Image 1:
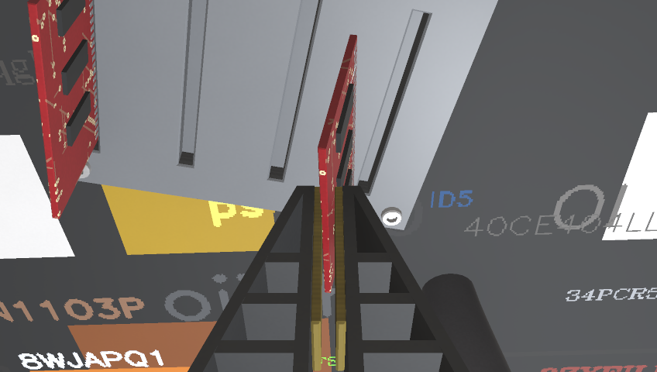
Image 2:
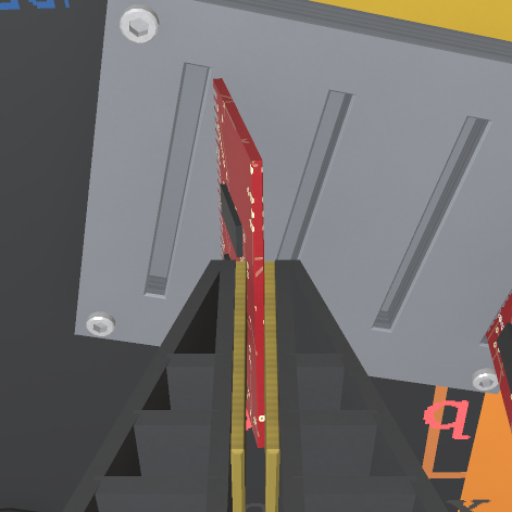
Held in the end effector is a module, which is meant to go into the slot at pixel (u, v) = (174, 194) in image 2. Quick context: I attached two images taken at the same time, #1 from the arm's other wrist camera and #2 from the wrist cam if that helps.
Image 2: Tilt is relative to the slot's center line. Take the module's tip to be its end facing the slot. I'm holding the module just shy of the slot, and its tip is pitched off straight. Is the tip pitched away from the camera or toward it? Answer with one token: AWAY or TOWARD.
AWAY

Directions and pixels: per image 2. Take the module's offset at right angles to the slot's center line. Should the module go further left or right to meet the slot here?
left

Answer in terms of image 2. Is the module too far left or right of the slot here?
right

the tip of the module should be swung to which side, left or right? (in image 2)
right

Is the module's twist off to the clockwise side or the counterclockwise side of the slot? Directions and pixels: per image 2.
counterclockwise

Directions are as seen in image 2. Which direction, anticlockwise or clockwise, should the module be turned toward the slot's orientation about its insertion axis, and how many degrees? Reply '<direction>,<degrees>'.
clockwise,12

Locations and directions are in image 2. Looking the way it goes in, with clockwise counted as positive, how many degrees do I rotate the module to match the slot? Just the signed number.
+12
